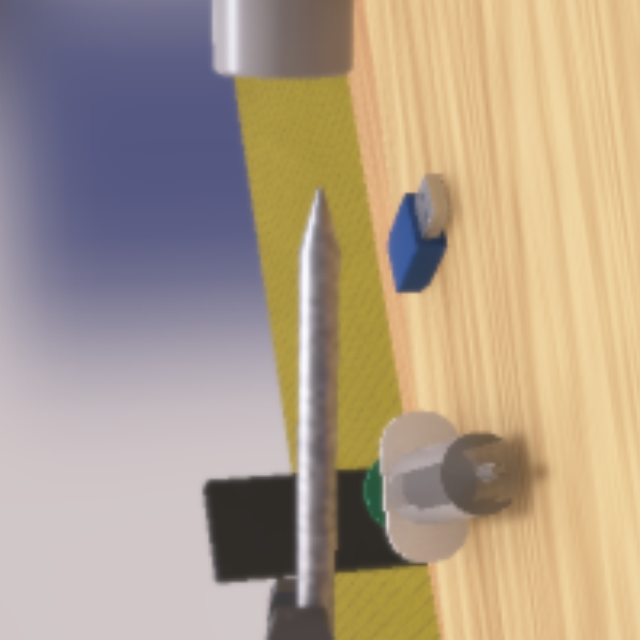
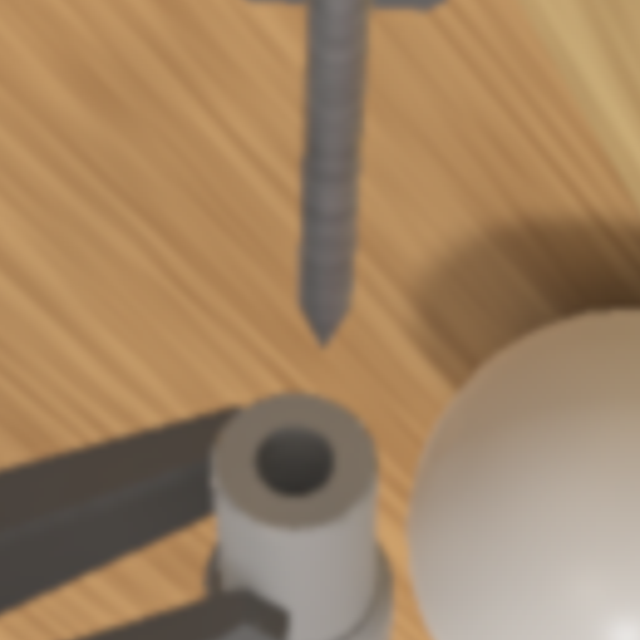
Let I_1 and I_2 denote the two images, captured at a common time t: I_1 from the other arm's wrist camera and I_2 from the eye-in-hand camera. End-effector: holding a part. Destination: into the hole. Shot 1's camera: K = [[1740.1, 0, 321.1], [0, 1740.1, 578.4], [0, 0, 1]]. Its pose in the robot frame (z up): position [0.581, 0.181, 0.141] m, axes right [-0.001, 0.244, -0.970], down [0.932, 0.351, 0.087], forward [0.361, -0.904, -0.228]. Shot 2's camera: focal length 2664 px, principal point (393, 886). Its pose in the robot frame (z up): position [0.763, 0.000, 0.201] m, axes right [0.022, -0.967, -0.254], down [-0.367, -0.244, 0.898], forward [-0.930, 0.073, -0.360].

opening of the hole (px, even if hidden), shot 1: (283, 72)
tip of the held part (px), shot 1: (320, 188)
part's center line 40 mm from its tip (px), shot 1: (315, 595)
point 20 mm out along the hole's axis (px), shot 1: (282, 300)
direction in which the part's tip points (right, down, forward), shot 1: [0.01, -0.92, -0.39]
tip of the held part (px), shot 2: (323, 345)
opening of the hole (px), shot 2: (294, 461)
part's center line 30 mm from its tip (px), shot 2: (335, 67)
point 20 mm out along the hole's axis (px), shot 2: (290, 306)
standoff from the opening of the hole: 10.2 mm
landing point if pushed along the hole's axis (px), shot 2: (323, 421)
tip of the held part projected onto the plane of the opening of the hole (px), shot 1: (322, 71)
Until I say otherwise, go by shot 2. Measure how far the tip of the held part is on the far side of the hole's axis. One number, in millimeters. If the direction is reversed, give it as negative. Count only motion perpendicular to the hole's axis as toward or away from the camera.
3.3
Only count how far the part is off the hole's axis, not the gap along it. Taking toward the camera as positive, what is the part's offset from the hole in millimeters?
-3.3 mm
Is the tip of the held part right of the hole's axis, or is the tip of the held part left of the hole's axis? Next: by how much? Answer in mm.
right, 2.2 mm
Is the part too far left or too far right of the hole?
right
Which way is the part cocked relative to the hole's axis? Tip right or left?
left
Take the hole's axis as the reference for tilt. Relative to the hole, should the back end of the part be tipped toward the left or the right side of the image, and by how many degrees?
Toward the left side, 2 degrees
